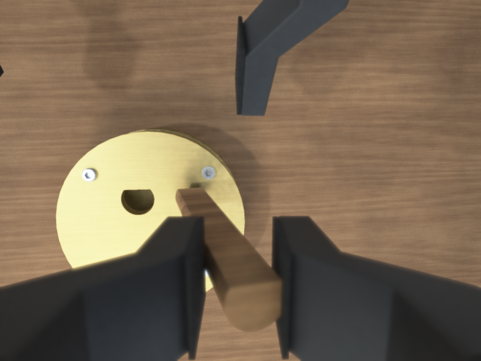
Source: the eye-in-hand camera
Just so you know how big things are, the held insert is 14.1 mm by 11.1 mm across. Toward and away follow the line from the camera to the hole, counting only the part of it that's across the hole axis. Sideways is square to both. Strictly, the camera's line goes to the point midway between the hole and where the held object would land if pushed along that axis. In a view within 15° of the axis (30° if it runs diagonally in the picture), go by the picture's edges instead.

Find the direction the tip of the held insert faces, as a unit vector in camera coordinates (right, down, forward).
[-0.29, -0.19, 0.94]
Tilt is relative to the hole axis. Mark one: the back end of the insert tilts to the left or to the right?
right
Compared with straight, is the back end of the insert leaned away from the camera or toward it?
Toward the camera
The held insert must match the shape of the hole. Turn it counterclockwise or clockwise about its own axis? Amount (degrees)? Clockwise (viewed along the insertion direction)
0°
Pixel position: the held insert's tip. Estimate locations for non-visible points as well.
(190, 196)
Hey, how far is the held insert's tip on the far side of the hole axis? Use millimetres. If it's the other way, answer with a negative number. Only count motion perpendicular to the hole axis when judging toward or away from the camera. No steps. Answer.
-14.7
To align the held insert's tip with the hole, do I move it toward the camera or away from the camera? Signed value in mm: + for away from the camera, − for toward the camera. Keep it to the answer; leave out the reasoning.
+14.7
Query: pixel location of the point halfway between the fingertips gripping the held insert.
(238, 256)
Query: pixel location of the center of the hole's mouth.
(137, 199)
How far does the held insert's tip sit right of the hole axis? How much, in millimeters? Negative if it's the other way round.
+21.7
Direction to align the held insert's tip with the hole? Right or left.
left
